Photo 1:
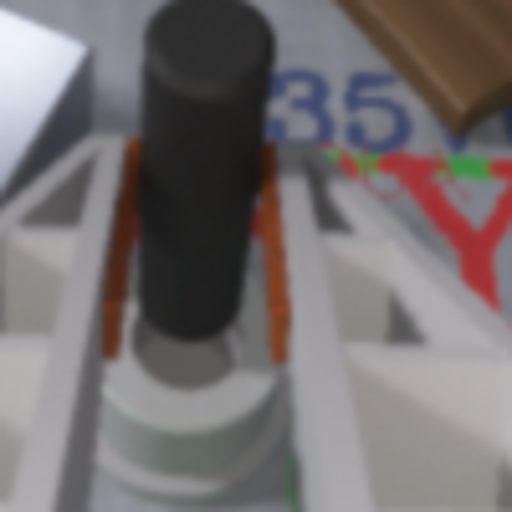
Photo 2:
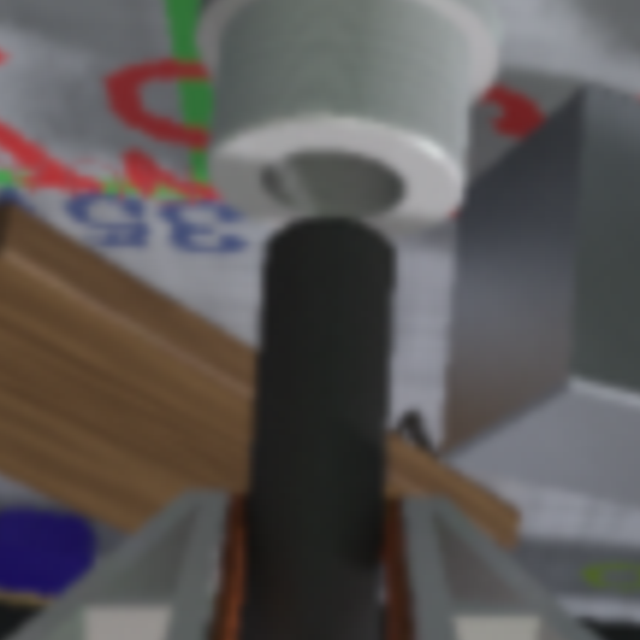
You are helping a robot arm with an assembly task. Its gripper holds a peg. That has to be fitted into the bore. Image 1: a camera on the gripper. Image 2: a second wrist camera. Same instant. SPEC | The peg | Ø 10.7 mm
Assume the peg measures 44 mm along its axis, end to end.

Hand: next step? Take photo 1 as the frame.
Tilt the peg's back end 2° right, pivoting on its tip. Move the peg 2.7 mm towards the camera. Then guide it straight in.
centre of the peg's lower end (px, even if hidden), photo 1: [189, 299]
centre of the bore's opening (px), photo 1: [187, 338]
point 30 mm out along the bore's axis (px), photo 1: [211, 184]
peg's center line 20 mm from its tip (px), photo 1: [197, 196]
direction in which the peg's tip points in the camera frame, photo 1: [-0.05, 0.51, 0.86]
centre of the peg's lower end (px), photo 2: [330, 241]
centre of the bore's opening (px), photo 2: [334, 185]
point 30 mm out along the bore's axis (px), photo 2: [300, 540]
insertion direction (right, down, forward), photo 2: [0.09, -0.96, 0.28]
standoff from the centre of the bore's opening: 3.6 mm
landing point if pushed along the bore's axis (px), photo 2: [334, 201]
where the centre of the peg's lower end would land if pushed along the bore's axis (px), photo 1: [187, 315]
